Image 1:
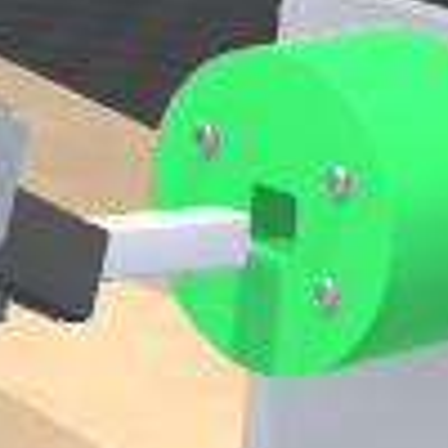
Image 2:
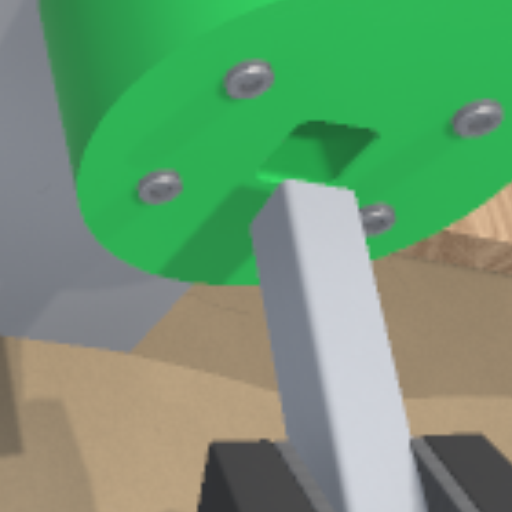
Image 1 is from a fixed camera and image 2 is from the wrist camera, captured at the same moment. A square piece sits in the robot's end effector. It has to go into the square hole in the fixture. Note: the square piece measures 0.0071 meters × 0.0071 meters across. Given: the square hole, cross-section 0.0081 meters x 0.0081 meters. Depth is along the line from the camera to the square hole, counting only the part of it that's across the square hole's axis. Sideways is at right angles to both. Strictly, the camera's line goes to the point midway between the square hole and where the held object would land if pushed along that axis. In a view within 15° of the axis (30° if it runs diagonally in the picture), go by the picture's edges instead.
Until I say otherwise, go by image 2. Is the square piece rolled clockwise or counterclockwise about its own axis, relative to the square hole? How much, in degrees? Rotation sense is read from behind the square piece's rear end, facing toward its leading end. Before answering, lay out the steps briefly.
Across its leading end, its midline runs from (264, 204) to (338, 217)
Matched to the square hole, that would run from (266, 201) to (336, 219)
So it's rolled about 5° counterclockwise
Final answer: 5° counterclockwise

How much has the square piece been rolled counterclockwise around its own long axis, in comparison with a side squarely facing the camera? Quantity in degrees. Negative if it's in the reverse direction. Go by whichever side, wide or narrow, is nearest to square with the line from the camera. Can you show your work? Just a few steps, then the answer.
Across its leading end, its midline runs from (264, 204) to (338, 217)
Square to the camera, that would run from (260, 219) to (342, 201)
So it's rolled about 35° clockwise
Final answer: -35

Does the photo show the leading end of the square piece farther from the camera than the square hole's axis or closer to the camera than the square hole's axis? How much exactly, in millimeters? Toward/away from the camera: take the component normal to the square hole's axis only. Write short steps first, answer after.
Image 2: leading end at (301, 210), square hole at (316, 155)
Image 1: leading end at (230, 237), square hole at (271, 220)
Let g be the gap along the axis, d the offset away from image 2's camera, and s the offset to the right in image 2
s ≈ -2.6 mm
In image 2 it looks 4.5 mm out along the axis: 0.8 g + 0.6 d + 0.01 s = 4.5
In image 1 it looks 1.0 mm across the axis (down is positive): 0.94 d - 0.34 s = 1.0
Solving: g = 5.6 mm, d = 0.1 mm
Final answer: 0.1 mm farther

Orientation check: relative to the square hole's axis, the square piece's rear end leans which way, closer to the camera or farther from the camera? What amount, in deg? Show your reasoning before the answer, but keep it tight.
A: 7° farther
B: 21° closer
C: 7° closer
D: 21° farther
Leading end at (301, 210)
30 mm back along its center line: (354, 472)
If it were straight, that would be at (384, 488)
The difference has a component of 18.9 px closer to the camera
At about 5.33 px/mm, that's 18.9 / 5.33 = 3.5 mm
Its rear end leans asin(3.5 / 30) = 7° that way, so its leading end points farther from the camera
Final answer: C

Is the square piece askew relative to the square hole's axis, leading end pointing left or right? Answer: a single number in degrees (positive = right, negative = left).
3

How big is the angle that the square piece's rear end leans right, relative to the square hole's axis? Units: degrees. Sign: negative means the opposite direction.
-3

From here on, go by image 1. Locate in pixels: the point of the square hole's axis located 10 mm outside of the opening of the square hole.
(217, 232)

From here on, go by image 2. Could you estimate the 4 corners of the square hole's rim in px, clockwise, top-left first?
(304, 120), (382, 133), (328, 188), (254, 176)

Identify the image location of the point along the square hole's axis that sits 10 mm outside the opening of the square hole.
(342, 238)

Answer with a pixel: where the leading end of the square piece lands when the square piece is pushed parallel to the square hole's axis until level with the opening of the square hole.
(288, 165)

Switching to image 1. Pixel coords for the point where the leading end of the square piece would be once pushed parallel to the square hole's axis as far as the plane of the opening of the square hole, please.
(260, 230)
